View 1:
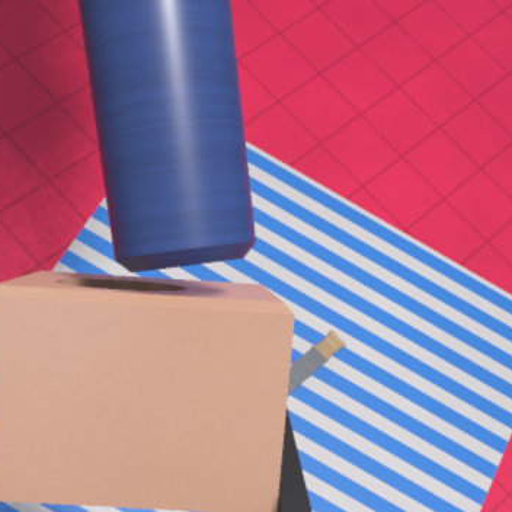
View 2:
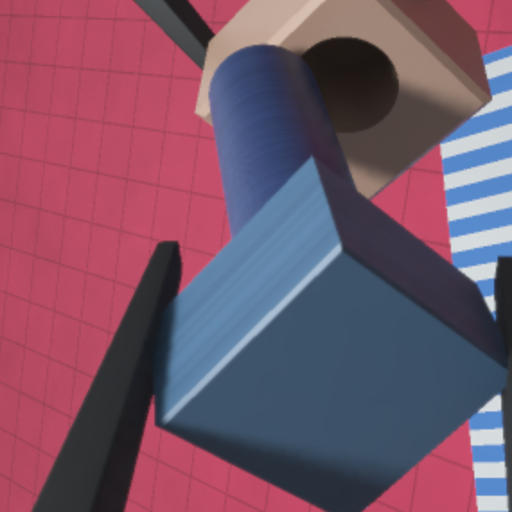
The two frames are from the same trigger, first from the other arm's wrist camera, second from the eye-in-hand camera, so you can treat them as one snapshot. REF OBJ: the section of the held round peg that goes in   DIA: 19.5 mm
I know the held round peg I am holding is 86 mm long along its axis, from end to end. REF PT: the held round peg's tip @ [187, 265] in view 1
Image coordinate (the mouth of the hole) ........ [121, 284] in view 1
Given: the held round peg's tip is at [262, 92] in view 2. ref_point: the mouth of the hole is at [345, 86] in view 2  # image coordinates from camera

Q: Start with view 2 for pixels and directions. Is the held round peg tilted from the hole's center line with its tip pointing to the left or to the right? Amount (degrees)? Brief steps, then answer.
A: Tip at [262, 92]
50 mm back along its center line: [301, 237]
If it were straight, that would be at [244, 267]
The difference has a component of 56.2 px to the right
At about 7.07 px/mm, that's 56.2 / 7.07 = 7.9 mm
Its back end leans asin(7.9 / 50) = 9° that way, so its tip points to the left
So: 9 degrees left
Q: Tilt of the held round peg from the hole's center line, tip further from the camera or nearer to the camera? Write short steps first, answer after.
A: If it were straight, the held round peg would be seen about 30° from end-on
It's seen about 24° from end-on
Its back end leans 30 - 24 = 6° nearer to the camera, so its tip points further from the camera
So: Further
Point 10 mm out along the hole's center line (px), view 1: [124, 216]
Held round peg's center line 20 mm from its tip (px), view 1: [168, 112]
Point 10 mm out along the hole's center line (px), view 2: [345, 114]
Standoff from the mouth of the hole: 3.9 mm
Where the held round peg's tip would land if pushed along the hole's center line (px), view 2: [263, 81]
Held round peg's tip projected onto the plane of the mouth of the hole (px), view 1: [185, 294]
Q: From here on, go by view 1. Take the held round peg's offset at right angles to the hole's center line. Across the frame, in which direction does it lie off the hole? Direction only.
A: right
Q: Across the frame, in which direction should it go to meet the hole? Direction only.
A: left
